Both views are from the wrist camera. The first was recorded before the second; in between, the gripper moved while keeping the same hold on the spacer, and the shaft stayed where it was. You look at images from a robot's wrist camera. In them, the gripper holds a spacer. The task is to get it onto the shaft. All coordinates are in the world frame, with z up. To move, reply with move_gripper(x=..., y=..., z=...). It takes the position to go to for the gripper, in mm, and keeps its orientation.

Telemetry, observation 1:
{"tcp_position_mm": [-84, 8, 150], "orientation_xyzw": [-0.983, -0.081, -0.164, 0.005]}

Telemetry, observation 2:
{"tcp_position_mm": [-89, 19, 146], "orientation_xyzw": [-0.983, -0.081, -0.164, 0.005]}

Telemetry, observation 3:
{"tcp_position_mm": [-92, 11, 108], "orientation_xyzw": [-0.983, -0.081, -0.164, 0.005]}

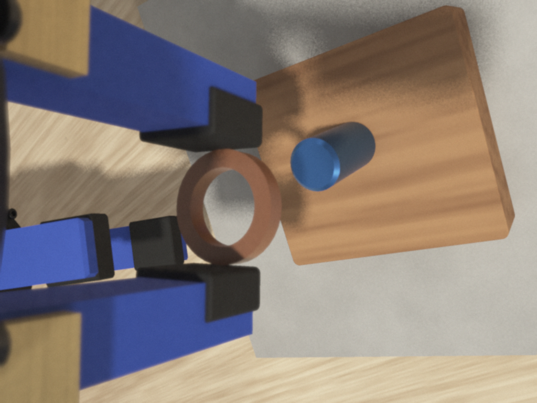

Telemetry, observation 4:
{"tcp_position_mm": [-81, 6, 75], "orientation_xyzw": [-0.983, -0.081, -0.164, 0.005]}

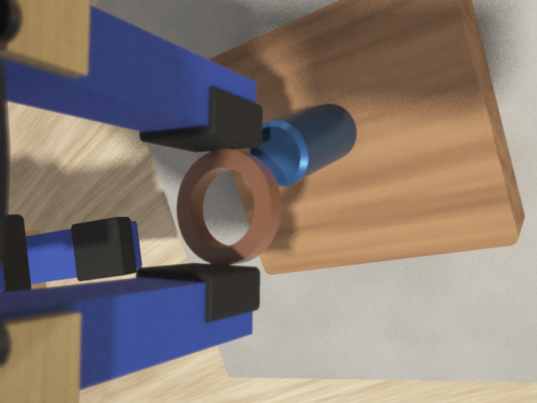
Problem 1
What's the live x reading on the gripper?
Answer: -81 mm
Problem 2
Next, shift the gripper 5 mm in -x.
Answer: move_gripper(x=-86, y=6, z=75)
